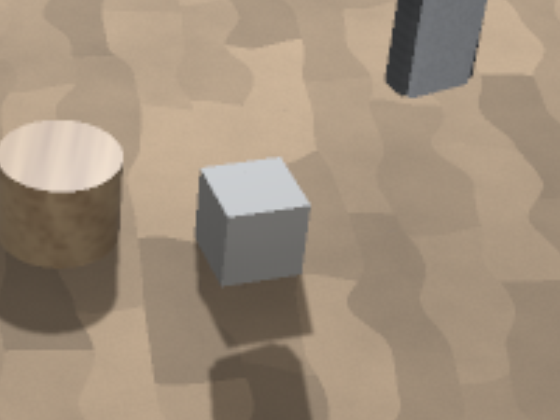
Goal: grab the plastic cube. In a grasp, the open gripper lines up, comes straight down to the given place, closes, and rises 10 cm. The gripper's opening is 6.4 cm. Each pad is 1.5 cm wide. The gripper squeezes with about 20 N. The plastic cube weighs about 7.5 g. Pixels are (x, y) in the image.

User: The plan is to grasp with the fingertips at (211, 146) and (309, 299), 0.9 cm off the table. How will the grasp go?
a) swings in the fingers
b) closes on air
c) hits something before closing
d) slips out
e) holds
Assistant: e
